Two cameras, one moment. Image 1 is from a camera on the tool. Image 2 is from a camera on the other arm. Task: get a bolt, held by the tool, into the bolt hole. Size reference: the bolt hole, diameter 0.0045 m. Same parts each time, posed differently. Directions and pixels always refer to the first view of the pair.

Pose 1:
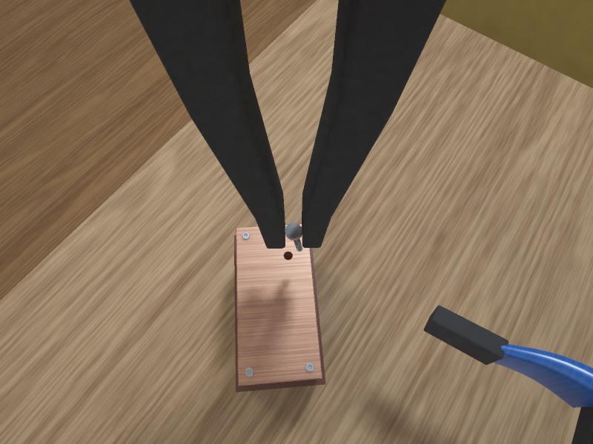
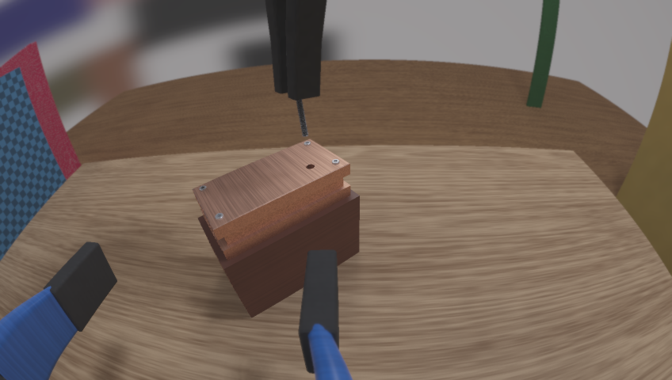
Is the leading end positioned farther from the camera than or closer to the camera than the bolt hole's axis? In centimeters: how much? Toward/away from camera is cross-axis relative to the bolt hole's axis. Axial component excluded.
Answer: closer, 0.26 cm

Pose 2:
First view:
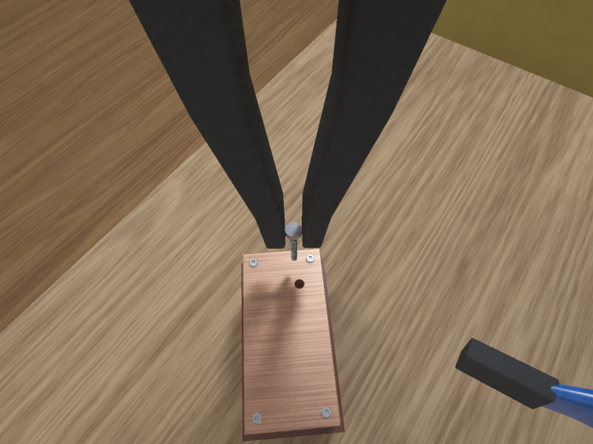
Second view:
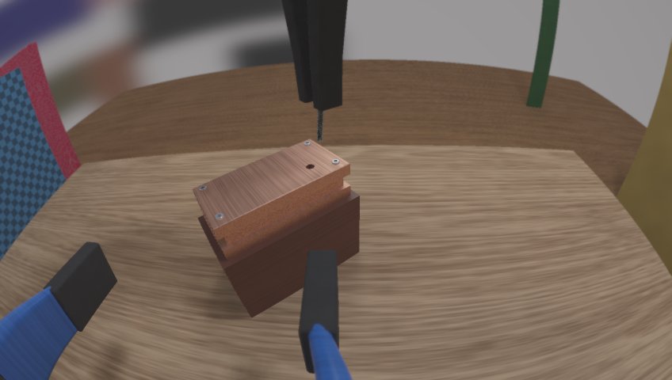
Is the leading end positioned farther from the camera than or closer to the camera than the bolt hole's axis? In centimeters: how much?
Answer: farther, 0.84 cm
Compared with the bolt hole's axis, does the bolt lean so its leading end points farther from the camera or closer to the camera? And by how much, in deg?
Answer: closer, 7.6 deg

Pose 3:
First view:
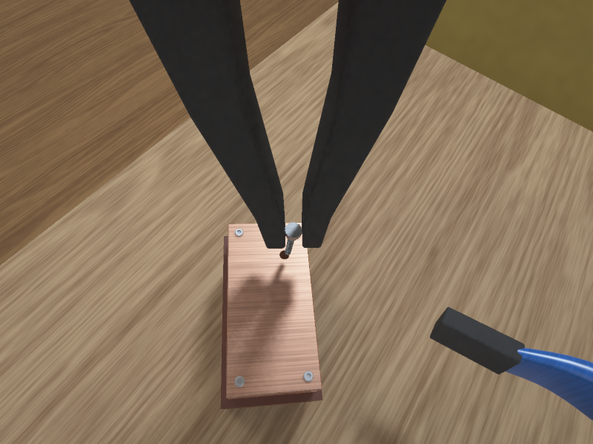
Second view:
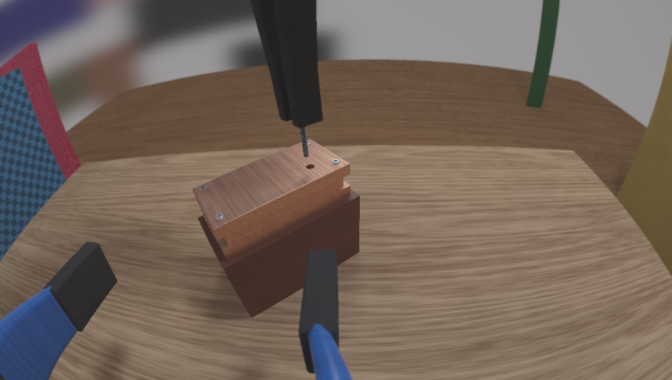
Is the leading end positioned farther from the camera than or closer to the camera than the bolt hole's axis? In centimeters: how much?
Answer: closer, 0.17 cm
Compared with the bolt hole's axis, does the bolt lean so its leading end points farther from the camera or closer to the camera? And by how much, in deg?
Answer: farther, 0.7 deg

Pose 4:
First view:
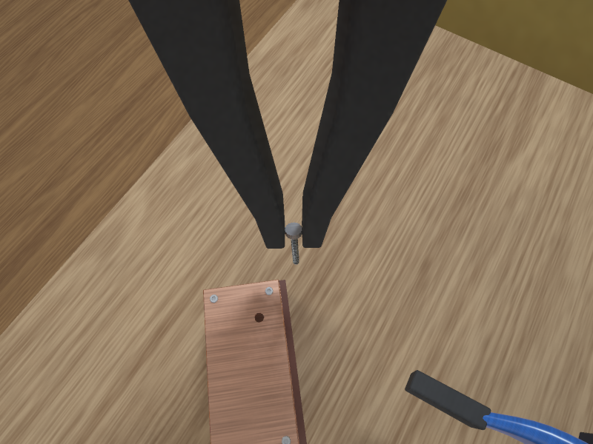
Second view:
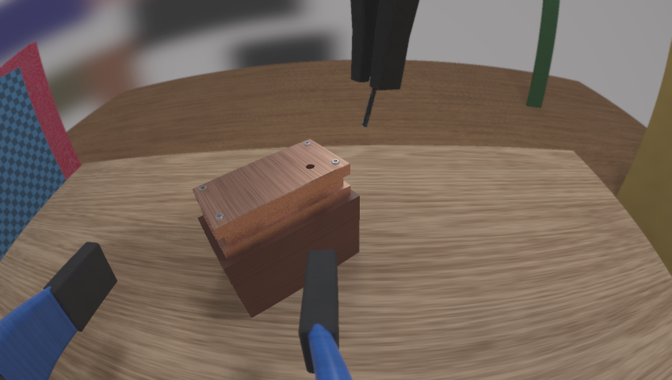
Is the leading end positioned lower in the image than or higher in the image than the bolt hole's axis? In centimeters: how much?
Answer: higher, 2.24 cm
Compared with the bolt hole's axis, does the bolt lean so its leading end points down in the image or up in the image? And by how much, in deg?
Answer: down, 20.4 deg
